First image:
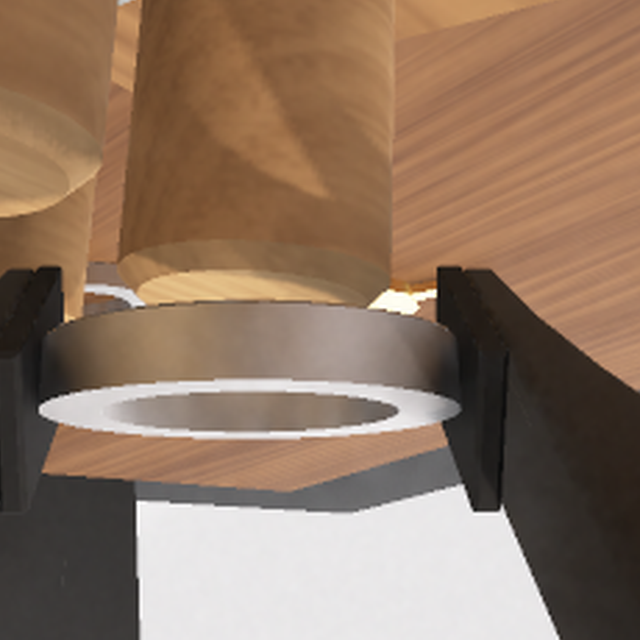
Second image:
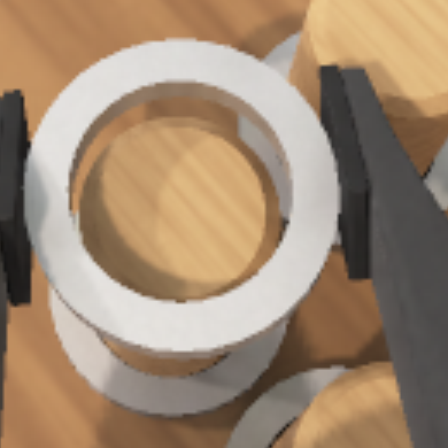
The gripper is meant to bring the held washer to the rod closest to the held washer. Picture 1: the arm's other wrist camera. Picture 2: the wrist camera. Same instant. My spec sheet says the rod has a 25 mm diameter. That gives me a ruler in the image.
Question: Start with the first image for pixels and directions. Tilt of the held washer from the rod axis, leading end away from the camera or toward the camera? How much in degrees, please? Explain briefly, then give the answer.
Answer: If it were straight, the held washer would be seen about 78° from end-on
It's seen about 79° from end-on
Its back end leans 79 - 78 = 1° away from the camera, so its leading end points toward the camera
So: toward, 1°

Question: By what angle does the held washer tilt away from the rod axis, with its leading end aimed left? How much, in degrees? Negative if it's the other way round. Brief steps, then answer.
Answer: Leading end at (250, 345)
10 mm back along its center line: (250, 459)
If it were straight, that would be at (243, 459)
The difference has a component of 6.2 px right
At about 11.53 px/mm, that's 6.2 / 11.53 = 0.5 mm
Its back end leans asin(0.5 / 10) = 3° that way, so its leading end points left
So: +3

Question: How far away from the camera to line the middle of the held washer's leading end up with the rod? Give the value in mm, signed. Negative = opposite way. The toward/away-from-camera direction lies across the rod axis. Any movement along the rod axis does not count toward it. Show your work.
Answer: The first image: leading end at (250, 345), rod at (252, 300)
The second image: leading end at (180, 201), rod at (179, 210)
Let g be the gap along the axis, d the offset away from the first image's camera, and s the offset to the right in the first image
s ≈ 0.0 mm
In the first image it looks 4.0 mm out along the axis: 0.97 g + 0.24 d = 4.0
In the second image it looks 1.1 mm out along the axis: 0.24 g + 0.95 d - 0.2 s = 1.1
Solving: g = 4.1 mm, d = 0.1 mm
So: -0.1
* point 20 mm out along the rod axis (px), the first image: (240, 531)
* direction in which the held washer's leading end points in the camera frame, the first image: [0.00, -0.94, 0.33]
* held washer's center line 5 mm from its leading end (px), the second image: (180, 190)
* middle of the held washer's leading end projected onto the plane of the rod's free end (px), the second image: (179, 209)
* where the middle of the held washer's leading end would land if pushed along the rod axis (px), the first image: (252, 301)
